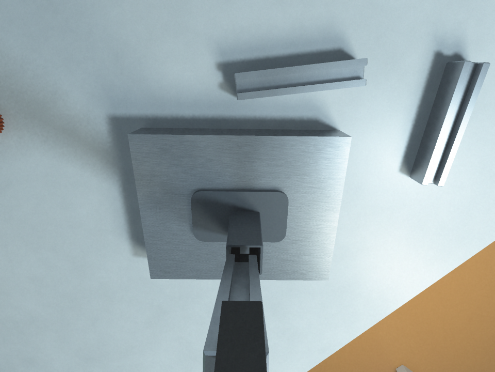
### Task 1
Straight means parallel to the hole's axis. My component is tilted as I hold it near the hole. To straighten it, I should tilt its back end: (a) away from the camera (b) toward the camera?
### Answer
a

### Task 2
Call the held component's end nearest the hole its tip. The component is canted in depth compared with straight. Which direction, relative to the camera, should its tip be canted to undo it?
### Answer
Toward the camera

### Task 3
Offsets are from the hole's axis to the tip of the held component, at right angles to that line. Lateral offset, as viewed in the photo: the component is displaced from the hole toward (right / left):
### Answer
Left

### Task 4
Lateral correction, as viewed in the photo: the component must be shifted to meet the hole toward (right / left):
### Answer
Right
